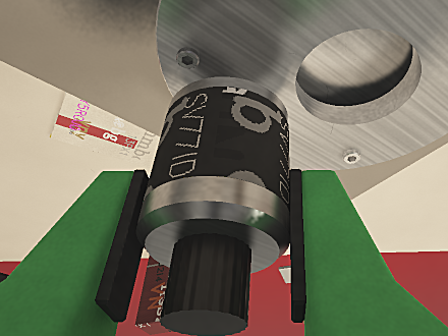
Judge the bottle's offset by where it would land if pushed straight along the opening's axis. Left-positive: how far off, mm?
33.0 mm
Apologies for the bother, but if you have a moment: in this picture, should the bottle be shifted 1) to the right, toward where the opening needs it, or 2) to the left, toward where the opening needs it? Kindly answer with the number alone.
1
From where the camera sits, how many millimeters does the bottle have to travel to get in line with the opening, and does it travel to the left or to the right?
33.0 mm, to the right
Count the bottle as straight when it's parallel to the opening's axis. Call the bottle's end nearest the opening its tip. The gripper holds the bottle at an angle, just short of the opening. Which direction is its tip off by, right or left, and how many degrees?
Right, 3 degrees
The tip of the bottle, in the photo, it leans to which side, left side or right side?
right
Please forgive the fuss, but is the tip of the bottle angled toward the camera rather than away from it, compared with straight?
Yes
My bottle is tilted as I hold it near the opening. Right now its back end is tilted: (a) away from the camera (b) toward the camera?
a
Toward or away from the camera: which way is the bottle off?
Toward the camera
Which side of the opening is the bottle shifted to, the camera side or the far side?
The camera side, 4.8 mm.
